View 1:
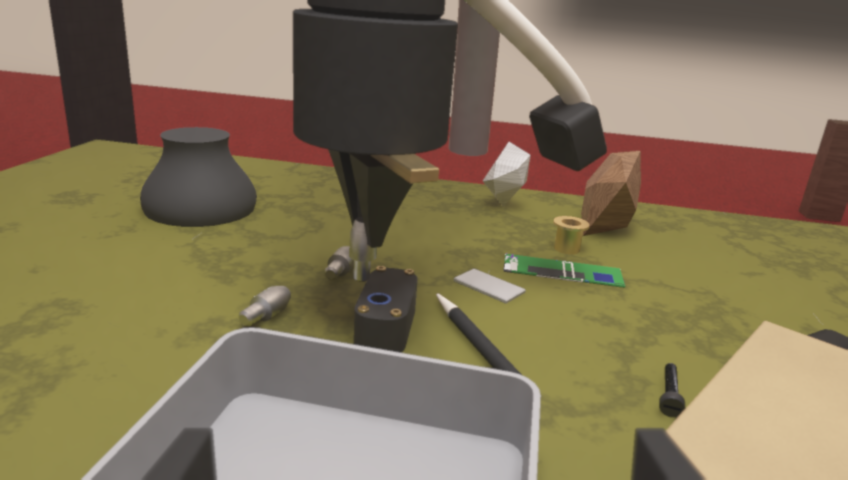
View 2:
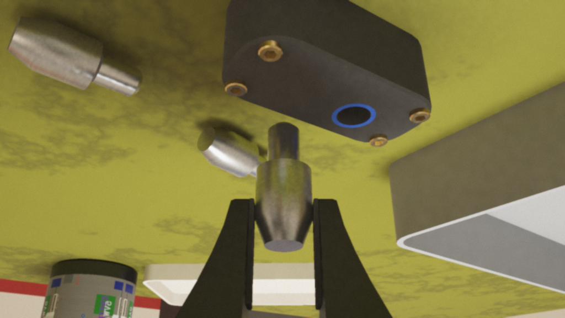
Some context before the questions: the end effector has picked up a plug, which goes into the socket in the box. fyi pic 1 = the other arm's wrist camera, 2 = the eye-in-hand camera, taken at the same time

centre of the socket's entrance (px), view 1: [379, 298]
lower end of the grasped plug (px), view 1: [361, 279]
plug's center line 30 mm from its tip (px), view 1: [364, 228]
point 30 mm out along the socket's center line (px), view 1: [381, 246]
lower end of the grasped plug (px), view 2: [283, 127]
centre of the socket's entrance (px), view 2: [353, 116]
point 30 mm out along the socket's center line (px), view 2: [361, 216]
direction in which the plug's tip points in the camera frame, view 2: [0.00, -0.88, 0.48]
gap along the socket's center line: 0.23 cm
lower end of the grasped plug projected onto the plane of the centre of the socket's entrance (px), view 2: [283, 120]
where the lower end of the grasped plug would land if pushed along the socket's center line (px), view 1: [361, 283]
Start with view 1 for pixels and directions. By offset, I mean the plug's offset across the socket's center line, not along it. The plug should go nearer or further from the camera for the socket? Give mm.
Nearer, 17.1 mm.
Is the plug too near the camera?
No
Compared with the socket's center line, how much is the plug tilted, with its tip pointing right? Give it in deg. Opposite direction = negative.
-1
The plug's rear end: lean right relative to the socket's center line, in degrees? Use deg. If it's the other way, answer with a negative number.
1
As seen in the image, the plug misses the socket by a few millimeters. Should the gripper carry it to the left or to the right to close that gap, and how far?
To the right, 10.0 mm
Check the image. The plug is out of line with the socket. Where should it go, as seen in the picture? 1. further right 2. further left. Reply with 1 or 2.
1
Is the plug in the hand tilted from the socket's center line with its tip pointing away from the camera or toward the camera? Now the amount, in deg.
0°
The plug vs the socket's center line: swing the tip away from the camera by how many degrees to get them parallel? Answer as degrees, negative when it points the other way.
0
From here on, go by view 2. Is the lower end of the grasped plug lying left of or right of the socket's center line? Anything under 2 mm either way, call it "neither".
left
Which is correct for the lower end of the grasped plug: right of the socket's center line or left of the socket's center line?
left
